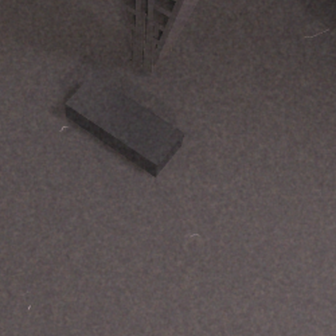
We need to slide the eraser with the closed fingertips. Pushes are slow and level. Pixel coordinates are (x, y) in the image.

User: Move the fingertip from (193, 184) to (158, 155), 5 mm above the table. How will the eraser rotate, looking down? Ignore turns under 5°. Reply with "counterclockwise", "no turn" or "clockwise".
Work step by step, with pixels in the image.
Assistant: In the image, it goes mostly left.
The center of mass is at (123, 124).
The push's line passes through the center of mass.
Pushing left, through the center of mass, slides it with almost no turn.
Answer: no turn
